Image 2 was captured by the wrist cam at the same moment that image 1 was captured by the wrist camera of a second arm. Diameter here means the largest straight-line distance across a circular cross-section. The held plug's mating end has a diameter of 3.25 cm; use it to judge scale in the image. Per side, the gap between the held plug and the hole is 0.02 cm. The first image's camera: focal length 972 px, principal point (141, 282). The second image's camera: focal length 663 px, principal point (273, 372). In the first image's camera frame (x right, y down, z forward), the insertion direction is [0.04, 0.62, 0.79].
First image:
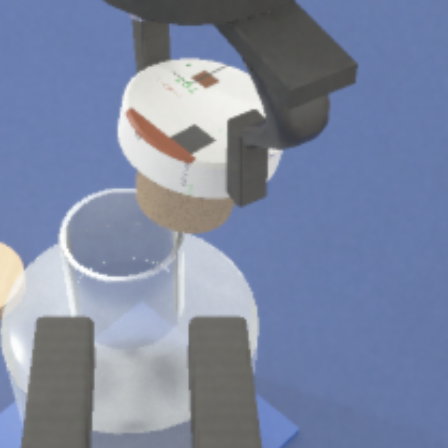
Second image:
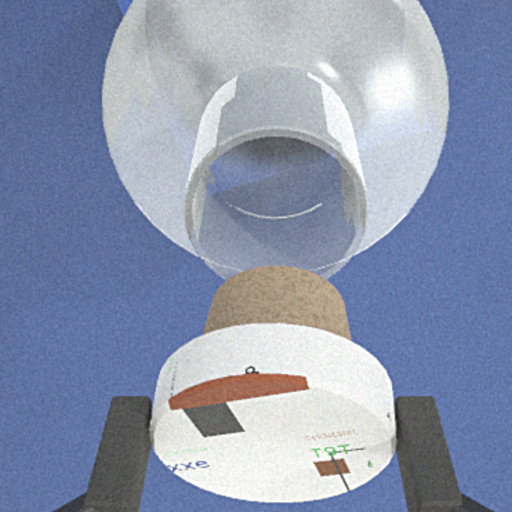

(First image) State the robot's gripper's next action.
Swing the held plug's back end 11° left and 3° toward the camera, pivoting on its leading end. Move the held plug 18.9 mm left and 9.3 mm toward the camera. Then slide it straight in.
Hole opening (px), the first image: (121, 232)
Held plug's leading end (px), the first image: (184, 198)
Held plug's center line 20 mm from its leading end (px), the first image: (197, 146)
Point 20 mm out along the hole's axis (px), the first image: (117, 185)
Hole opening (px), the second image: (275, 218)
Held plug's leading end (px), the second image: (278, 314)
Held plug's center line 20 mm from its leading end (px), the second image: (274, 390)
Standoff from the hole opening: 3.5 mm
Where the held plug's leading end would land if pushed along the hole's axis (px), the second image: (278, 304)
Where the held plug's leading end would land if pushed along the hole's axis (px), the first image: (184, 206)
